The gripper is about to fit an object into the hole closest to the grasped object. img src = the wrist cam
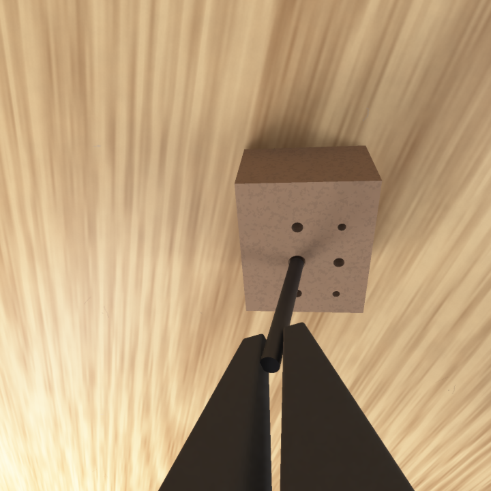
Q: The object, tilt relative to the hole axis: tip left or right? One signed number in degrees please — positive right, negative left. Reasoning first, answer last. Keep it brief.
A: Tip at (296, 263)
50 mm back along its center line: (276, 338)
If it were straight, that would be at (298, 356)
The difference has a component of 21.2 px left
At about 3.14 px/mm, that's 21.2 / 3.14 = 6.8 mm
Its tail end leans asin(6.8 / 50) = 8° that way, so its tip points right
So: 8
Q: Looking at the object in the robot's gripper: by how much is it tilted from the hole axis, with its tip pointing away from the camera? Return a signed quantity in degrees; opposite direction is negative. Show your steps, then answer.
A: Tip at (296, 263)
50 mm back along its center line: (276, 338)
If it were straight, that would be at (298, 356)
The difference has a component of 15.2 px closer to the camera
At about 2.12 px/mm, that's 15.2 / 2.12 = 7.2 mm
Its tail end leans asin(7.2 / 50) = 8° that way, so its tip points farther from the camera
So: 8
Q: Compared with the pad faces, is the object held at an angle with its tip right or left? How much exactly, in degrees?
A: Right, 8°
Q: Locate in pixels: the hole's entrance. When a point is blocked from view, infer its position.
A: (297, 262)
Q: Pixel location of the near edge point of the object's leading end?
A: (296, 257)
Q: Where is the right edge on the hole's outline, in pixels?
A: (304, 262)
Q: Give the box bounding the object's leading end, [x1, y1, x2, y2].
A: [289, 257, 303, 269]
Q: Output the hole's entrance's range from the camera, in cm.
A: 16.6 cm
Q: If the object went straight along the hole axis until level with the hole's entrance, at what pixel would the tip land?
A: (296, 262)
